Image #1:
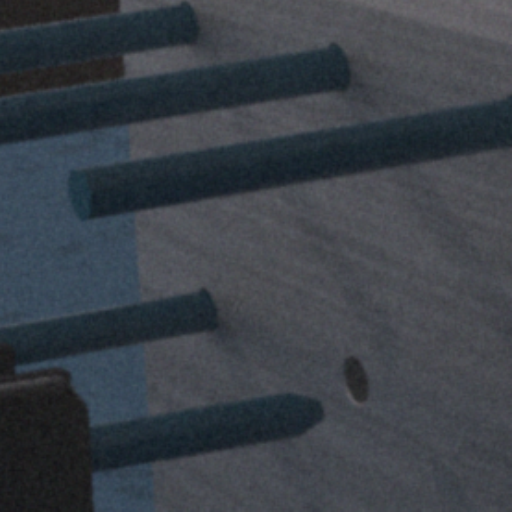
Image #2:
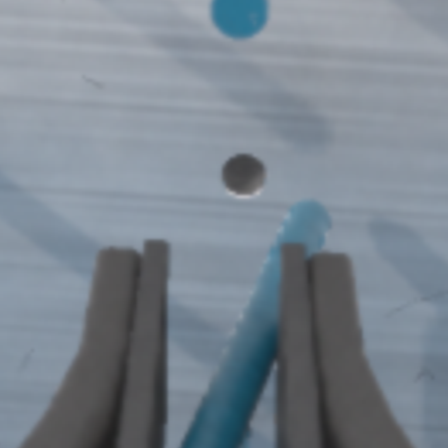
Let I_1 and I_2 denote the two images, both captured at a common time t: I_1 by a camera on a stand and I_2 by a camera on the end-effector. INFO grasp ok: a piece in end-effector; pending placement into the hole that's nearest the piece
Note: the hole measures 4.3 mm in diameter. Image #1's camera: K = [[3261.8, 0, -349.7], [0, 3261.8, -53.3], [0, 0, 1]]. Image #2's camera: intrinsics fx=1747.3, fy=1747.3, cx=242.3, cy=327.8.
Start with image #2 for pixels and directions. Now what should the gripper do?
Tilt the piece's back end 10° to the right and 2° toward the viewer, pivoting on its tip. Shift the piece 6.8 mm to the left. Then push it straight in.
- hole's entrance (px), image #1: (355, 381)
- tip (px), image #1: (320, 410)
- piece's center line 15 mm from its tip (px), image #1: (155, 438)
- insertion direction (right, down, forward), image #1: [0.95, -0.13, 0.29]
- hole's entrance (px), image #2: (243, 176)
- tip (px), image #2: (313, 209)
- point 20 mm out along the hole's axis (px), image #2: (232, 267)
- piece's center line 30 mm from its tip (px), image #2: (242, 374)
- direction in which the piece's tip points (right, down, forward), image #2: [0.22, -0.49, 0.85]
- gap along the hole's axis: 7.4 mm
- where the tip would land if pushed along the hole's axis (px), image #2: (314, 177)
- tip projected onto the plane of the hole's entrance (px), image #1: (394, 395)

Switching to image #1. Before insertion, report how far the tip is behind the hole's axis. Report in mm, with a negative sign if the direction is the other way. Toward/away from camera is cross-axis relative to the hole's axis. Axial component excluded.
-6.5

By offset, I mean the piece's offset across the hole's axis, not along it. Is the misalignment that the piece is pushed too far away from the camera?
No
